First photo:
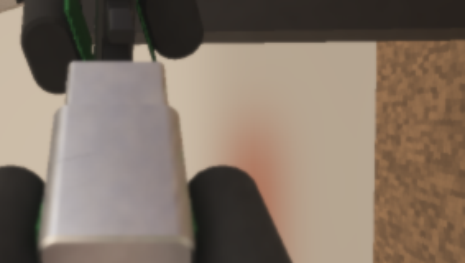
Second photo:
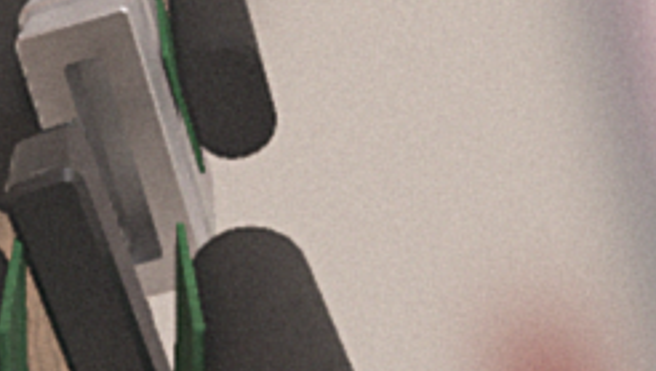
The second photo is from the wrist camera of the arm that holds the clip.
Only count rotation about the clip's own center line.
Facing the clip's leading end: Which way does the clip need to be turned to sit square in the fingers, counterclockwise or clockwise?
counterclockwise
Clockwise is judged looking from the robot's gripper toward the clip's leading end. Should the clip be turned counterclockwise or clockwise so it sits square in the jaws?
clockwise
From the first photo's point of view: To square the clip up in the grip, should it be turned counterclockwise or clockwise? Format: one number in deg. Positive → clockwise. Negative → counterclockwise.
-19
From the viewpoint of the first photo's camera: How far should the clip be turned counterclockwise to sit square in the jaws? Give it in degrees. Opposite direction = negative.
+19
